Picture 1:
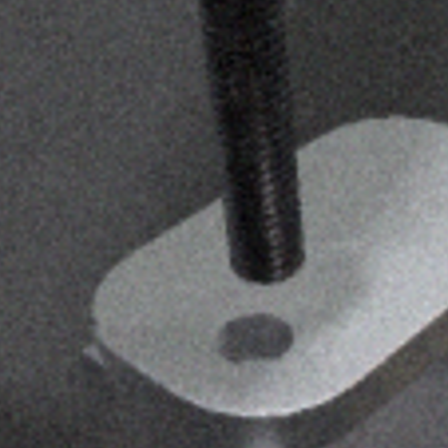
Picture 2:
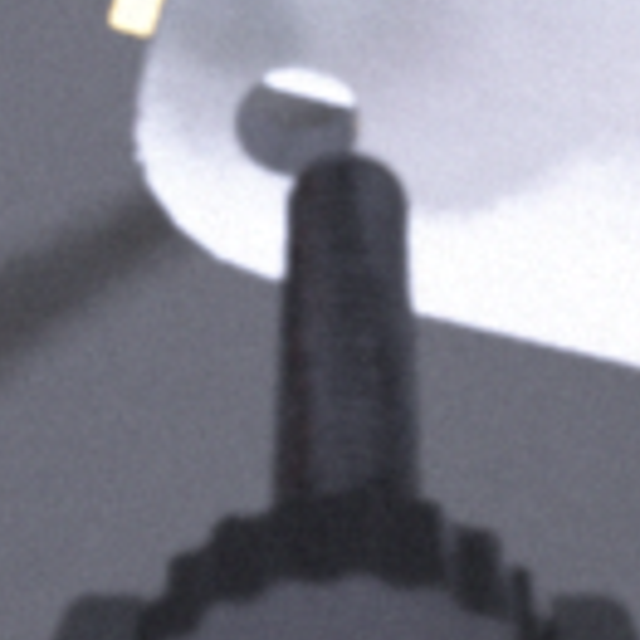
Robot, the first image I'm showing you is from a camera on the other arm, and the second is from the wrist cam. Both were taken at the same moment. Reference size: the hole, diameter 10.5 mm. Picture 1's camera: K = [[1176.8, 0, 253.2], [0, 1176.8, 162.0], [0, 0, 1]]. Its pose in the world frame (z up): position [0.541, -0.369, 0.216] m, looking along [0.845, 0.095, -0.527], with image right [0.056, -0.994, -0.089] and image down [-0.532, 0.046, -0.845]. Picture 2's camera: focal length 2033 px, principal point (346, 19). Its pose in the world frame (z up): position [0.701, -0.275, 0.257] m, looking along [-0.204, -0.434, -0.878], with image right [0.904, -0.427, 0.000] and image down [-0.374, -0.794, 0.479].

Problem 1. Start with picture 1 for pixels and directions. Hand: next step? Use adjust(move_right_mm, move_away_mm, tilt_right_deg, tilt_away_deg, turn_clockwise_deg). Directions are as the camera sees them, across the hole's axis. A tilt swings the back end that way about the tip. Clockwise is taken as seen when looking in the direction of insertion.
adjust(-2.8, -3.1, 0, 0, 0)
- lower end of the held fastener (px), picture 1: (268, 263)
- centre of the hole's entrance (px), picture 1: (254, 339)
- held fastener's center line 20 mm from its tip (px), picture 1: (254, 130)
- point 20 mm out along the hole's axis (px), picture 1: (240, 214)
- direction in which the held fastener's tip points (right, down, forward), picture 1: [0.09, 0.85, 0.53]
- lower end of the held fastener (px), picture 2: (346, 200)
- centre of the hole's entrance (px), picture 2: (297, 126)
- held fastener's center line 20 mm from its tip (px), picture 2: (346, 360)
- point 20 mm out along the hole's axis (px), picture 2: (291, 268)
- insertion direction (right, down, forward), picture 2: [0.00, -0.48, 0.88]
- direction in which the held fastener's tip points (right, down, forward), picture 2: [0.00, -0.48, 0.88]
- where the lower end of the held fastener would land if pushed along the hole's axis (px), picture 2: (346, 134)
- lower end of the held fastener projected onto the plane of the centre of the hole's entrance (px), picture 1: (274, 322)
